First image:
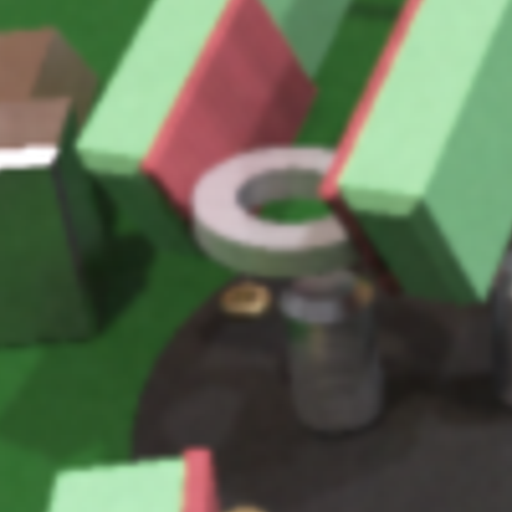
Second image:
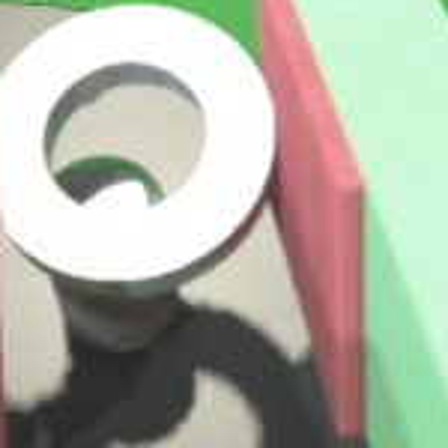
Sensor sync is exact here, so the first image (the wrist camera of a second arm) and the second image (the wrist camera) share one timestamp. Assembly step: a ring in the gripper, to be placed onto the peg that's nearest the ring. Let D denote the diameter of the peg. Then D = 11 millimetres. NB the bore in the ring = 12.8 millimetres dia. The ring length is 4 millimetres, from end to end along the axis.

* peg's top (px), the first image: [324, 284]
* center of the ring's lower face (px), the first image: [292, 226]
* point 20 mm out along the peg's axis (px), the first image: [305, 132]
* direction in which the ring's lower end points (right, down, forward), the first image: [-0.02, 0.80, 0.60]
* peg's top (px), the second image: [98, 206]
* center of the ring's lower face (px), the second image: [133, 158]
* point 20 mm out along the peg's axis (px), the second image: [70, 85]
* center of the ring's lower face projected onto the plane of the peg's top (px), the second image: [140, 199]
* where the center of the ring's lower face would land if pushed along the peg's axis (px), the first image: [299, 278]

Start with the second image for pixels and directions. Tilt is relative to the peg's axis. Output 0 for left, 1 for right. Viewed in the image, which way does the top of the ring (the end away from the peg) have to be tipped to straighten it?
1

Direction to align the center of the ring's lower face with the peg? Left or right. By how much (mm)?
left, 3.4 mm

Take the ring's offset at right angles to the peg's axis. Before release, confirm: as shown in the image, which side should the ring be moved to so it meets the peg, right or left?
Left

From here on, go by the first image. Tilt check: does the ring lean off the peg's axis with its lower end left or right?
left

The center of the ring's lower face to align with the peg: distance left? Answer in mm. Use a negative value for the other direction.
-2.9

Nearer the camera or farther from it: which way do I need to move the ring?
Nearer the camera.

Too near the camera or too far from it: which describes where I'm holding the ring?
Too far from it.
